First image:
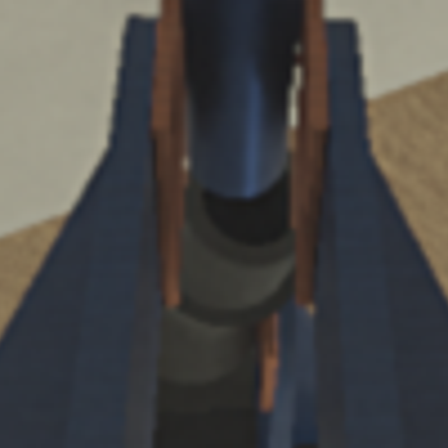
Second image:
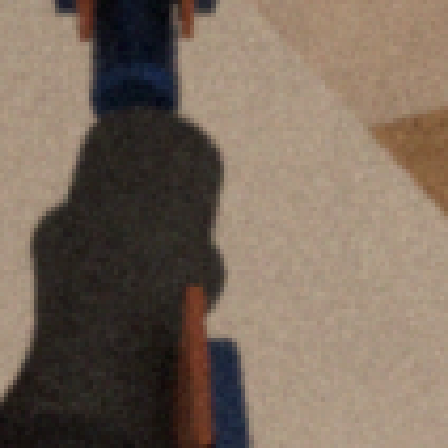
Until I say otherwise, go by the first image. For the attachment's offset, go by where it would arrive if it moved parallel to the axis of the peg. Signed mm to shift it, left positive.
2 mm

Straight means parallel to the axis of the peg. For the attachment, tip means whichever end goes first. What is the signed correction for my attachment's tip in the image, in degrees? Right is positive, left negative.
-10°

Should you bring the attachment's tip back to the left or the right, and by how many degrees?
The left, 10°

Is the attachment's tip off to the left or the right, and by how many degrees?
The right, 10°

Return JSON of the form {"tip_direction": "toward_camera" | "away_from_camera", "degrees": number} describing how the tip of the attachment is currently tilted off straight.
{"tip_direction": "toward_camera", "degrees": 3}
